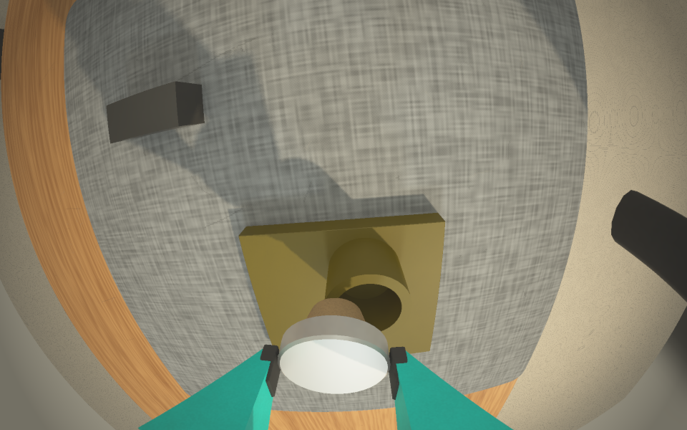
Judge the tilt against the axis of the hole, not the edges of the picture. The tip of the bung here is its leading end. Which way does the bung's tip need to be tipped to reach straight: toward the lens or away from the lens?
Away from the lens, by 4.8°.
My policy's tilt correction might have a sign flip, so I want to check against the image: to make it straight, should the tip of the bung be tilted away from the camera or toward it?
The tip should be tilted away from the camera.
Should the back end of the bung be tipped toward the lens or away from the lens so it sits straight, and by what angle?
Toward the lens, 4.8°
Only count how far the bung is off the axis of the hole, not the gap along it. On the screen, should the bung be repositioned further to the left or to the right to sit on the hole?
It should be repositioned further to the right.
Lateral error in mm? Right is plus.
-14.2 mm
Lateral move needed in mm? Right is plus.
14.2 mm
